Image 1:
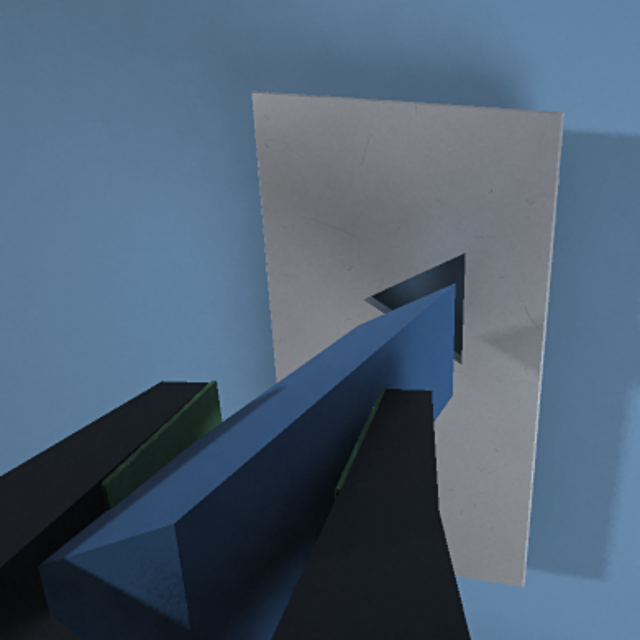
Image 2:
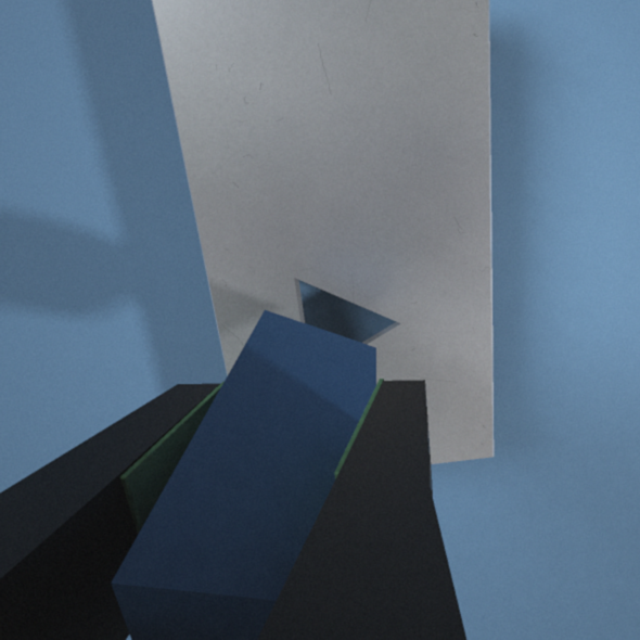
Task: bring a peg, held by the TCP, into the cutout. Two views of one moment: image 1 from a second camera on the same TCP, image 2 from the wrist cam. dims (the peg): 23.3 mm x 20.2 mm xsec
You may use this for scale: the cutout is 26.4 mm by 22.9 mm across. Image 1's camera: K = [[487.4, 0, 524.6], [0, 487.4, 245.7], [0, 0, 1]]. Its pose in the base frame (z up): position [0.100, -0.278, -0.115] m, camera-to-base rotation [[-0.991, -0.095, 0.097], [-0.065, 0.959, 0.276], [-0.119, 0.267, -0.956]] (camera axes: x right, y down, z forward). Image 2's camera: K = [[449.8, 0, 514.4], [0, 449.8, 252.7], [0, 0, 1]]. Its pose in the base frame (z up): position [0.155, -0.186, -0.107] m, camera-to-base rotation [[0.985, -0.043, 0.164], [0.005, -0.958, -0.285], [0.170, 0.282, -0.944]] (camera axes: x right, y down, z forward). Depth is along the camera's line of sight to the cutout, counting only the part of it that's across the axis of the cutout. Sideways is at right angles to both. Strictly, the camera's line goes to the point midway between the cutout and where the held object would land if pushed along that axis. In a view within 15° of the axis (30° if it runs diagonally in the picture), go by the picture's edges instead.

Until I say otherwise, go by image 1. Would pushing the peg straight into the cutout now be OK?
Not yet. Tilt the peg's back end 7 deg right, pivoting on its tip. Shift the peg 2.6 mm left. Then guide it straight in.
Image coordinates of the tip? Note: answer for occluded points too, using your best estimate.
[421, 335]
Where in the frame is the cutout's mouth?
[429, 306]
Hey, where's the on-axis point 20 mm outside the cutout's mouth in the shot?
[395, 349]
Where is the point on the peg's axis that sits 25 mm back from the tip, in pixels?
[345, 407]
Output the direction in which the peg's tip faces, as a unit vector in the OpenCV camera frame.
[0.23, -0.24, 0.94]
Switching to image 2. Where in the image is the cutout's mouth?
[335, 328]
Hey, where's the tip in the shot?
[309, 356]
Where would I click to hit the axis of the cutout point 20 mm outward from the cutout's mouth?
[314, 372]
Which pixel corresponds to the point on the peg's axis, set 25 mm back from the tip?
[288, 434]
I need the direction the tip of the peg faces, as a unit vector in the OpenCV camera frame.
[-0.28, -0.29, 0.92]
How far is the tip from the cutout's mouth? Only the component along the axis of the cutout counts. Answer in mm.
13.5 mm
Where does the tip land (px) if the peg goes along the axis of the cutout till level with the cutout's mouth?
[324, 328]
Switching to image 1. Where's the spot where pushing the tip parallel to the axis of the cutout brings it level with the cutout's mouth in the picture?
[441, 308]
